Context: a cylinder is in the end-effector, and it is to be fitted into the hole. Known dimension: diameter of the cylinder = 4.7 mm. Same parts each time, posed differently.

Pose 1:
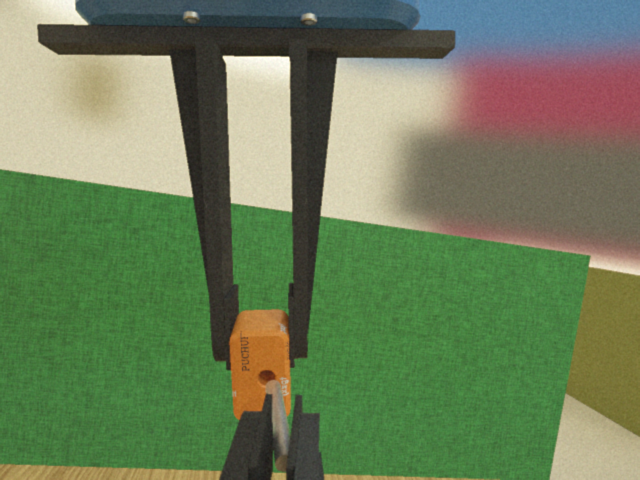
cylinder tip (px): x=273, y=387
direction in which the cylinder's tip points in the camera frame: [-0.20, -0.22, 0.95]
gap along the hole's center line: 0.0065 m

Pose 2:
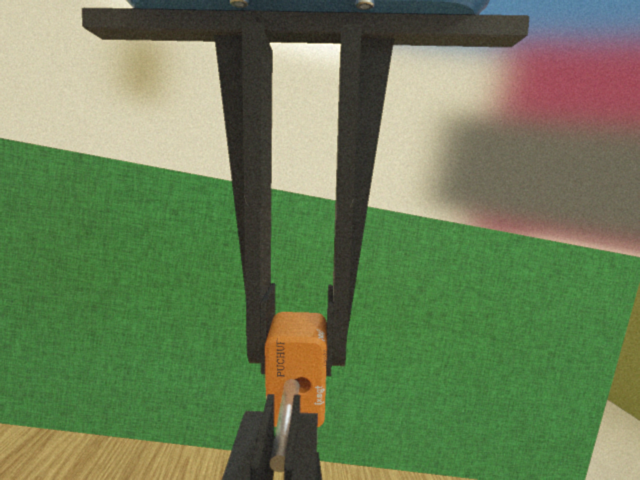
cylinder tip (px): x=291, y=386
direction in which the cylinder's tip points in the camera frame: [0.02, -0.23, 0.97]
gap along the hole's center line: 0.0002 m

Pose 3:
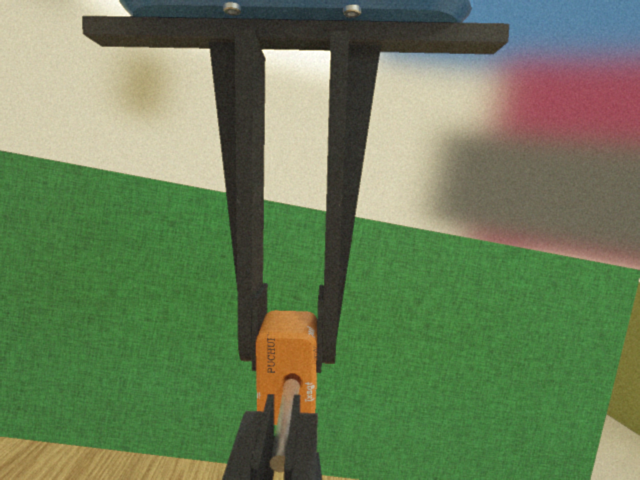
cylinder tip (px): x=291, y=386
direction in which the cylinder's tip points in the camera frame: [0.02, -0.23, 0.97]
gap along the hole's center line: 0.0019 m

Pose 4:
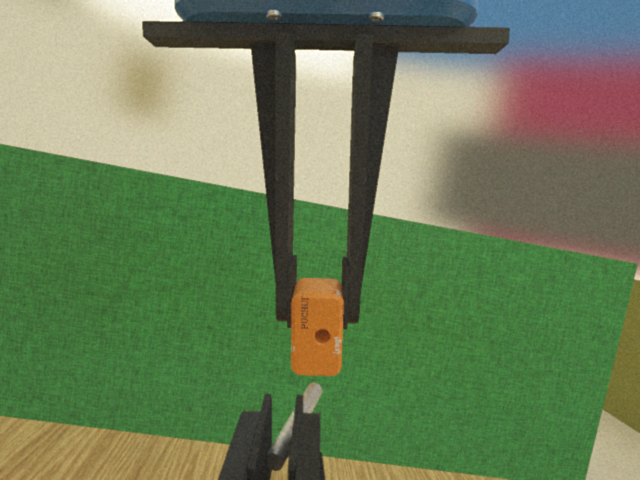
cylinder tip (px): x=314, y=389
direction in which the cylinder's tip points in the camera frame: [0.29, -0.20, 0.94]
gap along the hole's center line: 0.0250 m

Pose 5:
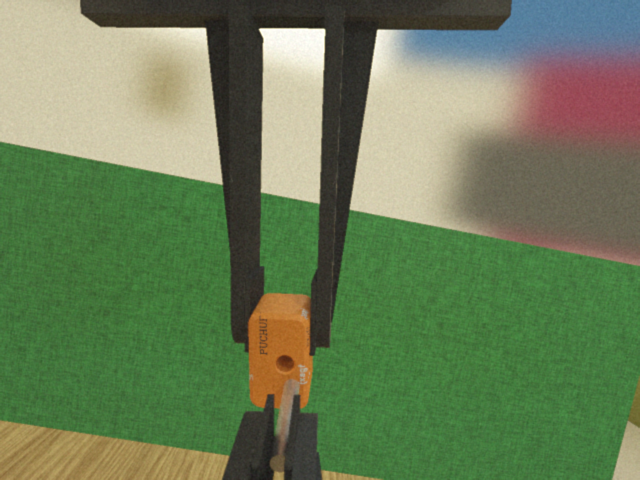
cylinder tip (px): x=291, y=386
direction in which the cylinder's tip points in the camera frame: [0.02, -0.23, 0.97]
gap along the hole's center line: 0.0014 m

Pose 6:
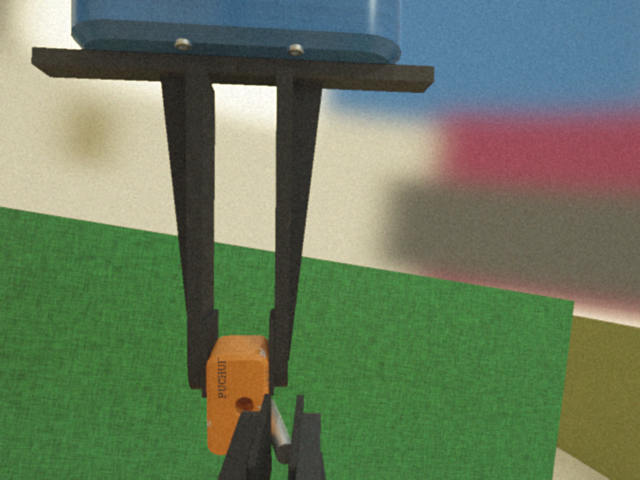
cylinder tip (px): x=268, y=406
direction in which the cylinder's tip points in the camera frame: [-0.25, 0.04, 0.97]
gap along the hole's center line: 0.0007 m

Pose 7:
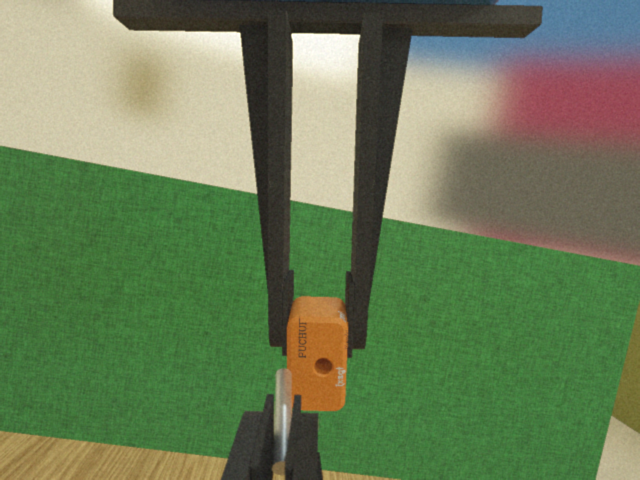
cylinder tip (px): x=283, y=374
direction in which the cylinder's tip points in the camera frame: [-0.07, -0.40, 0.91]
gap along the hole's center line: 0.0028 m
